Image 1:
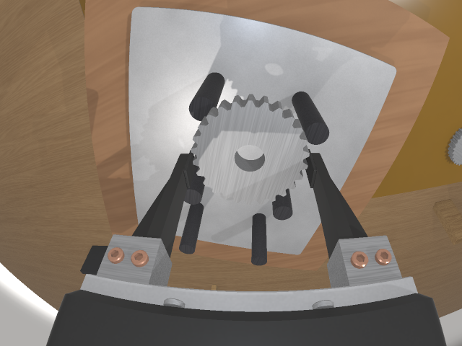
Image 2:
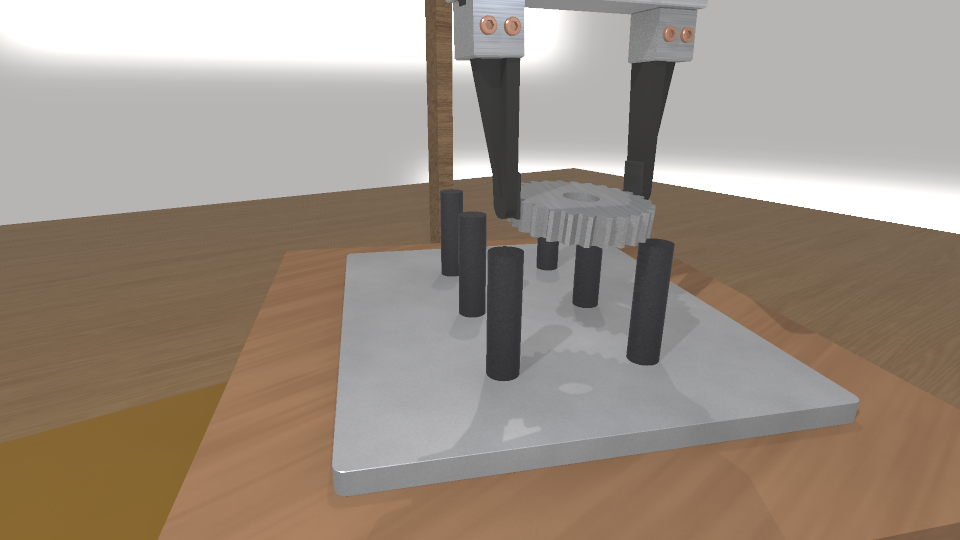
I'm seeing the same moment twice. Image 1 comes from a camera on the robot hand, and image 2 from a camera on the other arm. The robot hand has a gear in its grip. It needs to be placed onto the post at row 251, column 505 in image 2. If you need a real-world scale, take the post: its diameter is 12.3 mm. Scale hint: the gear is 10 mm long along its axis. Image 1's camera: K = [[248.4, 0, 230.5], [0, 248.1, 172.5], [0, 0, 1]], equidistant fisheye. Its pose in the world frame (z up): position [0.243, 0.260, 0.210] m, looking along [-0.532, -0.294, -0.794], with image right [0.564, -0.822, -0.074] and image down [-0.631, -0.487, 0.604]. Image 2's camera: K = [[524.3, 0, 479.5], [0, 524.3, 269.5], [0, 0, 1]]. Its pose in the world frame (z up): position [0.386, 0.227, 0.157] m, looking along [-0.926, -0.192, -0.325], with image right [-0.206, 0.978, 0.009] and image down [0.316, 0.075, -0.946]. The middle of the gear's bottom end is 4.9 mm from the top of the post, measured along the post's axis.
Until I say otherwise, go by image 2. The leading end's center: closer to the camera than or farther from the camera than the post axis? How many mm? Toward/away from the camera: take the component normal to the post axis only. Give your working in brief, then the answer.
Image 2: leading end at (577,224), post at (505,251)
Image 1: leading end at (250,147), post at (317,134)
Let g be the gap along the axis, d the offset away from image 2's camera, and s the offset to the right in image 2
s ≈ 24.4 mm
In image 2 it looks 10.6 mm out along the axis: 0.96 g + 0.29 d - 0.02 s = 10.6
In image 1 it looks -30.8 mm across the axis (right is positive): -0.88 d - 0.47 s = -30.8
Solving: g = 4.9 mm, d = 22.0 mm
So: 22.0 mm farther

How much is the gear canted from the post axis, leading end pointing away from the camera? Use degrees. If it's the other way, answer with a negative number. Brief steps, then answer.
Leading end at (577,224)
10 mm back along its center line: (581,197)
If it were straight, that would be at (579,197)
The difference has a component of 0.3 px closer to the camera
At about 0.55 px/mm, that's 0.3 / 0.55 = 0.5 mm
Its tail end leans asin(0.5 / 10) = 3° that way, so its leading end points farther from the camera
So: 3

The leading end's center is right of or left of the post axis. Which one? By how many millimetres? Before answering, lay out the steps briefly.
Leading end at (577,224), post at (505,251)
Gap along the axis ≈ 4.9 mm
Pushed straight on, it lands at (576,237)
Its miss has a component of 69.4 px right
Scale that way ≈ 2.84 px/mm
Offset = 69.4 / 2.84 = 24.4 mm
So: 24.4 mm right
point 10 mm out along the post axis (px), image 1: (322,144)
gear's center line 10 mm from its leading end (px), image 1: (249,158)
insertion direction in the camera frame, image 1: [0.07, -0.60, 0.79]
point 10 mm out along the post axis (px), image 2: (506,222)
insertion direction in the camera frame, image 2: [-0.01, 0.95, 0.32]
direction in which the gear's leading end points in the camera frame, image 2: [-0.07, 0.92, 0.38]
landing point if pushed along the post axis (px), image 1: (250,142)

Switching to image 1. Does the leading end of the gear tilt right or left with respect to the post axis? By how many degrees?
1° right

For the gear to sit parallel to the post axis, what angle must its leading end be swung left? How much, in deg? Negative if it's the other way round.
1
